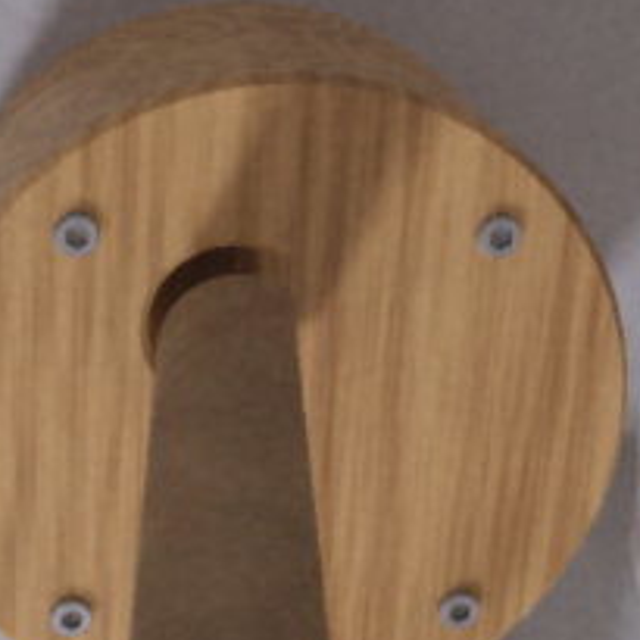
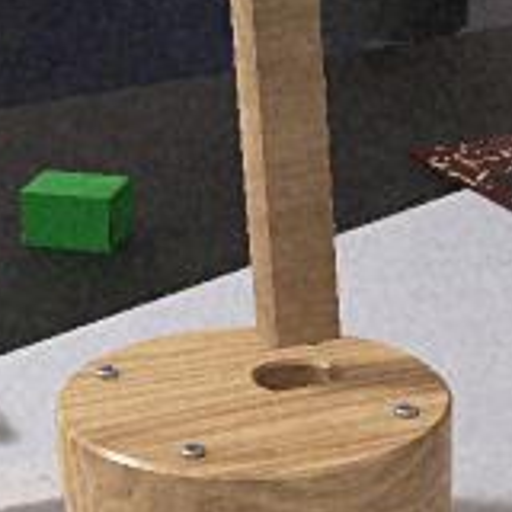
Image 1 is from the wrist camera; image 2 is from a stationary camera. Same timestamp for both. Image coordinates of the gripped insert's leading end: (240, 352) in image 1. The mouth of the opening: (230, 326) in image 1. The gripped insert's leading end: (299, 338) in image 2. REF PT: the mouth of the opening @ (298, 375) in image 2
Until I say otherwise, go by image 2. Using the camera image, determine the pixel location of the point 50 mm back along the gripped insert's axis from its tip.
(281, 90)

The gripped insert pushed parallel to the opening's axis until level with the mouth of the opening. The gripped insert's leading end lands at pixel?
(299, 375)

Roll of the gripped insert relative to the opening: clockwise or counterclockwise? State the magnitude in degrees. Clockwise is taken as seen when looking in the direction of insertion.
0 degrees

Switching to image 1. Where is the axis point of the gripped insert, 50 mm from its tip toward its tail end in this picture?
(246, 613)

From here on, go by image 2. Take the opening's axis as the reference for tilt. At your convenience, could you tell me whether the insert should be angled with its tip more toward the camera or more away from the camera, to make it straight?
Away

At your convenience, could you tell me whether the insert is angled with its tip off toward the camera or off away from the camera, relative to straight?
Toward

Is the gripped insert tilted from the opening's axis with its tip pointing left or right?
right

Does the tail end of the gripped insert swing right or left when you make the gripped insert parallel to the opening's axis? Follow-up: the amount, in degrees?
right, 3 degrees

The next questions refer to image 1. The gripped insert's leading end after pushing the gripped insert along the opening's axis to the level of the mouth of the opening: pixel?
(230, 324)

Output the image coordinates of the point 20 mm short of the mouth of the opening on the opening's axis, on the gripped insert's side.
(257, 404)

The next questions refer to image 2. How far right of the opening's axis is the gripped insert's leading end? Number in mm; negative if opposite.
+0.2
